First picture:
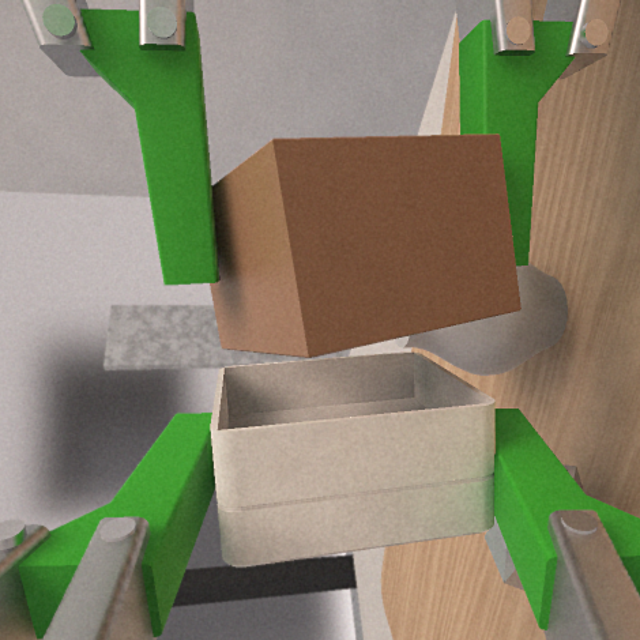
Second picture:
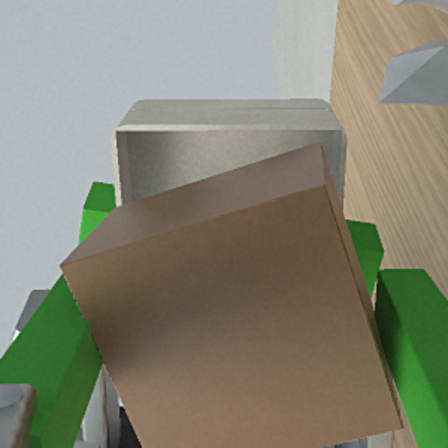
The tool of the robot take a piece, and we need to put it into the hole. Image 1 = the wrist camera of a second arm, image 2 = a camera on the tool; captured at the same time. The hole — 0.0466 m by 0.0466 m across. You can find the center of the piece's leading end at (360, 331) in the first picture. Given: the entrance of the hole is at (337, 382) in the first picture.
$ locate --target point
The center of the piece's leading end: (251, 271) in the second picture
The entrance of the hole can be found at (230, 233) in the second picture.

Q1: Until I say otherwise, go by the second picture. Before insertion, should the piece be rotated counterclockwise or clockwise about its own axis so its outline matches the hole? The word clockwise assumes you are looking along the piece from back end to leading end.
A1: Clockwise
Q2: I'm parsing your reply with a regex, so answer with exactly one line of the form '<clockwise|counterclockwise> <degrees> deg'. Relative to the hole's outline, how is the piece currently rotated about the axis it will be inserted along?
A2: counterclockwise 19 deg
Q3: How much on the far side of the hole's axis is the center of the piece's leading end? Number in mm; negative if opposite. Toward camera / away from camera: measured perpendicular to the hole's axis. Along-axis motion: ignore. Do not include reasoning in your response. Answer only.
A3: +3.7
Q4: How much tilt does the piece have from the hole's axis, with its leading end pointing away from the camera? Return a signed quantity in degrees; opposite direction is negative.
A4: +5
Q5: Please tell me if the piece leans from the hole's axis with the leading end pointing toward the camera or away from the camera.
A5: Away
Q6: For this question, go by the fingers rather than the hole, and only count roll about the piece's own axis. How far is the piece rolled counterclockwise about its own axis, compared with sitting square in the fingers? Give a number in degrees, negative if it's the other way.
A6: +19
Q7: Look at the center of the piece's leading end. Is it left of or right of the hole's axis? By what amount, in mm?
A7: 4.4 mm right
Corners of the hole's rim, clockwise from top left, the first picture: (224, 367), (413, 352), (492, 402), (217, 430)
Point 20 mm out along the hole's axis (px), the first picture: (332, 284)
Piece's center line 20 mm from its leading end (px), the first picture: (344, 229)
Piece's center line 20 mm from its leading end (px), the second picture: (241, 316)
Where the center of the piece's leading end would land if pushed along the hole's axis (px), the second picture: (250, 248)
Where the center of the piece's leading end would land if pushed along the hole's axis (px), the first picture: (362, 385)
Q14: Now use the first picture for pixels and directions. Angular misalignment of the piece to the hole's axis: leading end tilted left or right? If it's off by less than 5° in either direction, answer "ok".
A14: Right
